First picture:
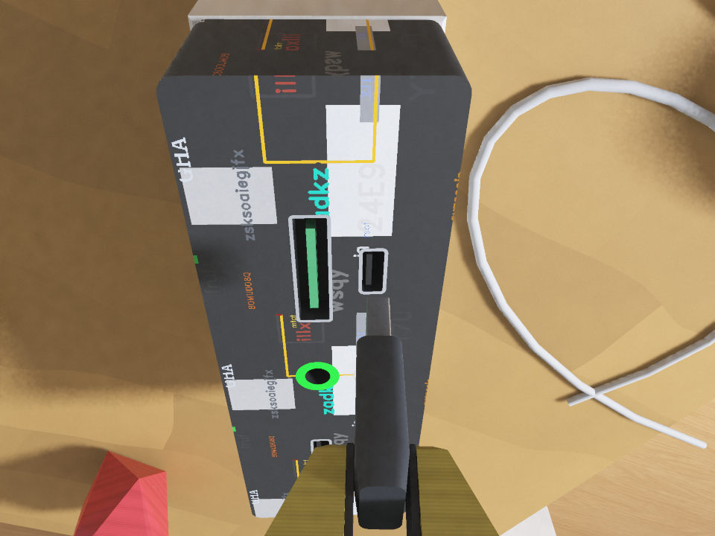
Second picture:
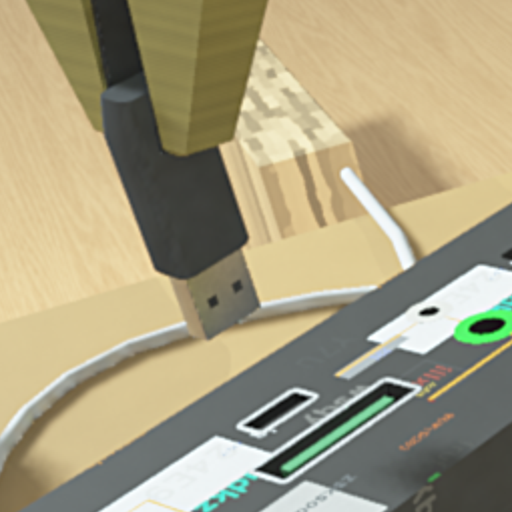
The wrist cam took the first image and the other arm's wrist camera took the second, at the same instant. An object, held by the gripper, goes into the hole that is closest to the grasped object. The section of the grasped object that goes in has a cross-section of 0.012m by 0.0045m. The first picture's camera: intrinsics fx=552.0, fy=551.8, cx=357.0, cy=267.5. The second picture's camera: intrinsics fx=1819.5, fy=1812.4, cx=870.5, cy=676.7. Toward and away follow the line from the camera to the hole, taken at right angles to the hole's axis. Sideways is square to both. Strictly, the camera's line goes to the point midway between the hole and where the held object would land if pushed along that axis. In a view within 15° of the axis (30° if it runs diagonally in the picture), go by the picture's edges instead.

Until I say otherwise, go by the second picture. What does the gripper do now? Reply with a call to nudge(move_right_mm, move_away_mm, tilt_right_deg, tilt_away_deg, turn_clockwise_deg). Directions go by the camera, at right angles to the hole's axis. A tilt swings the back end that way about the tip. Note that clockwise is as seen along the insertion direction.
nudge(3.0, 2.6, 0, 3, 0)
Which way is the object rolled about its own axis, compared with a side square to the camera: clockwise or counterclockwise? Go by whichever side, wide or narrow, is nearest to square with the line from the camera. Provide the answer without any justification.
Counterclockwise
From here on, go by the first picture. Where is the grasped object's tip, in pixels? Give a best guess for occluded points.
(377, 318)
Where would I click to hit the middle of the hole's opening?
(372, 272)
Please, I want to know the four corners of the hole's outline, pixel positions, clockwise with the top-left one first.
(362, 251), (384, 251), (382, 291), (361, 291)
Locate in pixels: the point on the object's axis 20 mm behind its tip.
(378, 396)
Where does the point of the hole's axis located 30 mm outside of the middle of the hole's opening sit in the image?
(382, 371)
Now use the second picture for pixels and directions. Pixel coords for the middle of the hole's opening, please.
(277, 411)
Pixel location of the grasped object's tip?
(226, 321)
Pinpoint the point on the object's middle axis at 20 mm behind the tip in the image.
(187, 210)
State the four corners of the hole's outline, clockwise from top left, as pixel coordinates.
(240, 426), (294, 391), (314, 397), (261, 432)
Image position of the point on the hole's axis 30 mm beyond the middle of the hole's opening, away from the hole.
(222, 251)
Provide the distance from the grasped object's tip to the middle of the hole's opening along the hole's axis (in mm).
19
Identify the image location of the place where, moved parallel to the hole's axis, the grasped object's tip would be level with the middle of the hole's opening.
(262, 423)
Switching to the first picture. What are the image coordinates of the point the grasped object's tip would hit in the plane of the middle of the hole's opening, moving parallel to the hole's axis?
(371, 259)
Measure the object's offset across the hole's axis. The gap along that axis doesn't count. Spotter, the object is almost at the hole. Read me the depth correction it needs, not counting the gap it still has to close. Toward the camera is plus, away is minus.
-4 mm
